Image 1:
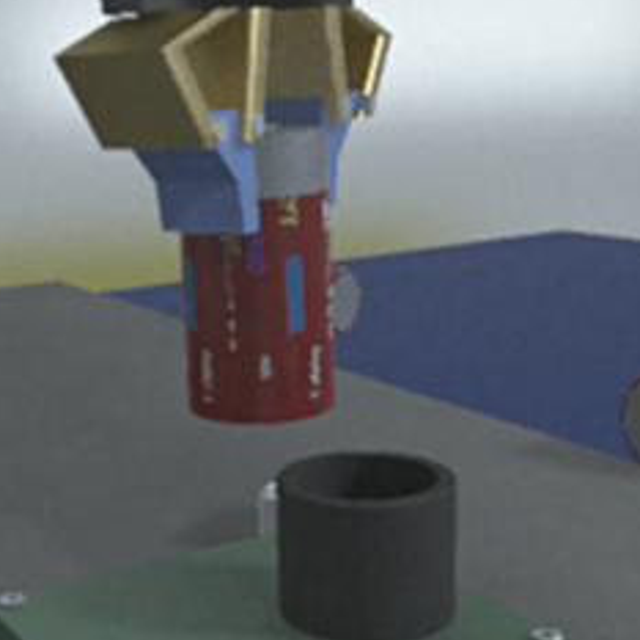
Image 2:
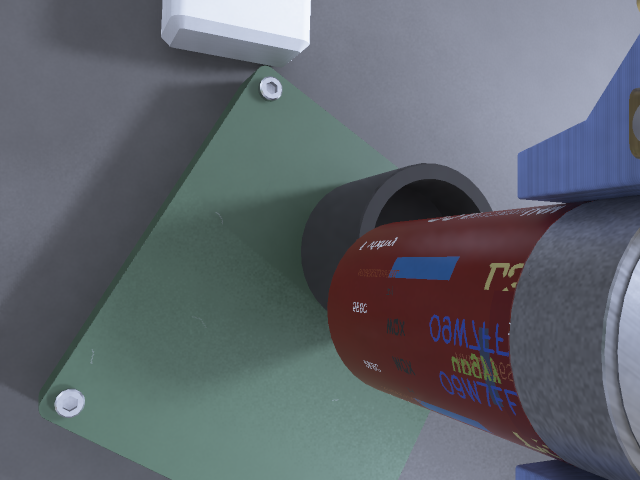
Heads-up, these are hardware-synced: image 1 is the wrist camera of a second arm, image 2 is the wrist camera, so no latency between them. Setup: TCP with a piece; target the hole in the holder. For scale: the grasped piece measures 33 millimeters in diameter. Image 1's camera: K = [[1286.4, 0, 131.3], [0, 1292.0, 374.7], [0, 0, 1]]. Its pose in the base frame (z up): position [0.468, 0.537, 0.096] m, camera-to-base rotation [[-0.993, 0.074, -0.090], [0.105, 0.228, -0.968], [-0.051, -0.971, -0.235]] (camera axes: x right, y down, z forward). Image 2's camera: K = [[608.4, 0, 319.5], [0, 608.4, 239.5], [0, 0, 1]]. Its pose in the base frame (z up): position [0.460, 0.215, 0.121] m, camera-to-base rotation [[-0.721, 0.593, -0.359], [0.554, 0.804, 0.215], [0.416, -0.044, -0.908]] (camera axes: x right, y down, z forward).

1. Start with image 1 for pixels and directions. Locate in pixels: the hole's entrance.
(364, 476)

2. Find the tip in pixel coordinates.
(261, 405)

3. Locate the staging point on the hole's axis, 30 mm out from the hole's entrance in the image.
(363, 348)

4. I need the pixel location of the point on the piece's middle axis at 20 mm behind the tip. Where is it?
(257, 318)

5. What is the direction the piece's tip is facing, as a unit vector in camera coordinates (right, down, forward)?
[0.06, 0.97, 0.24]

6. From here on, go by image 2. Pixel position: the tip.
(403, 306)

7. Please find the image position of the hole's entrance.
(434, 249)

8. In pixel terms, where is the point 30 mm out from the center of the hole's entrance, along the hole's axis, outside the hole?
(526, 244)

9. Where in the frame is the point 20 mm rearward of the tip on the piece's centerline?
(468, 315)

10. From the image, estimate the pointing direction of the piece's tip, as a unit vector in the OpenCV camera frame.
[-0.41, 0.03, 0.91]

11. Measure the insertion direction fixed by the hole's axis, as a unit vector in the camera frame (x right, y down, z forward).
[-0.42, 0.04, 0.91]

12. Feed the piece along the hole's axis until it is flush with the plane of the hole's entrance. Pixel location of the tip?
(359, 302)

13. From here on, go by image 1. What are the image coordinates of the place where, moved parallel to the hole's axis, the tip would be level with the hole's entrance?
(263, 481)

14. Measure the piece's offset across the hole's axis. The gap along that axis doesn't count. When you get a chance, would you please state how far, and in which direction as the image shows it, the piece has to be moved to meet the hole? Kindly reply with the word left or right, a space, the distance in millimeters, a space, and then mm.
right 23.0 mm

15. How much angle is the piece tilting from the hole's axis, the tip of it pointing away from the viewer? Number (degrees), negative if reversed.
0.5

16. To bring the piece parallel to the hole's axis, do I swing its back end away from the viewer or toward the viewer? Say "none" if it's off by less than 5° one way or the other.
none

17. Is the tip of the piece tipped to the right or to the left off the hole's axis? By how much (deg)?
right, 0.7°

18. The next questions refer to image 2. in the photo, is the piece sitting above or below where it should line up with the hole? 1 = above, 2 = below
2

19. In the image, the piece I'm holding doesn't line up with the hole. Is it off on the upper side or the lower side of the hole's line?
lower
